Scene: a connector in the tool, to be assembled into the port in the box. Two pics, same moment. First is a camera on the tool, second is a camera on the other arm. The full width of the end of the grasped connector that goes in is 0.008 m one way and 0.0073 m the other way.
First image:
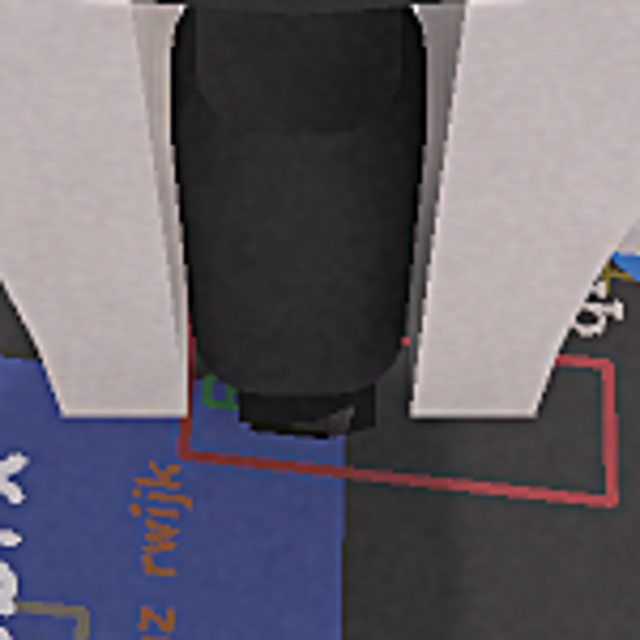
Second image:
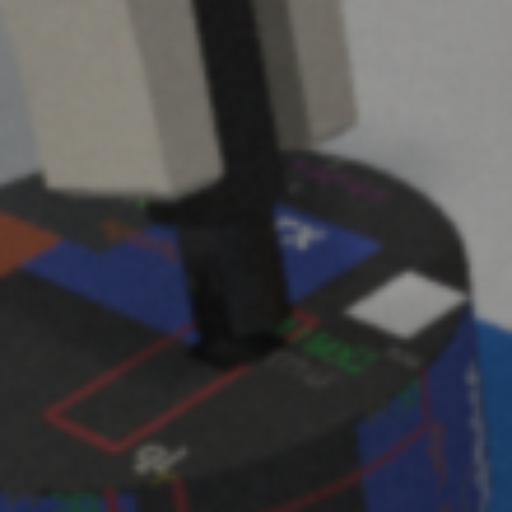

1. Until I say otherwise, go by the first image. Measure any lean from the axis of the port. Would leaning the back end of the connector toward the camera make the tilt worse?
Yes

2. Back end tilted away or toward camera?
toward

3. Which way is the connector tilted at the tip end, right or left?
Right

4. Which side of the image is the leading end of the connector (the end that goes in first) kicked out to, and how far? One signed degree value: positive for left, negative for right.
-5°
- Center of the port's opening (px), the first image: (313, 379)
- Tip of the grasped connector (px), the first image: (298, 362)
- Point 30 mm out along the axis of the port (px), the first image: (410, 71)
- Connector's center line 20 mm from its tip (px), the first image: (298, 241)
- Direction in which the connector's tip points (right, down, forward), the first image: [0.00, 0.19, 0.98]
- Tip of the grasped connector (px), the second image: (241, 327)
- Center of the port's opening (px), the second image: (233, 346)
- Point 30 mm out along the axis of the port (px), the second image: (193, 78)
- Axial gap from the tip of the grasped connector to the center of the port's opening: 2 mm
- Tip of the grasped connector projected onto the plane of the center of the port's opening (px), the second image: (243, 341)
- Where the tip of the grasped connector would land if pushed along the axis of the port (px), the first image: (294, 376)
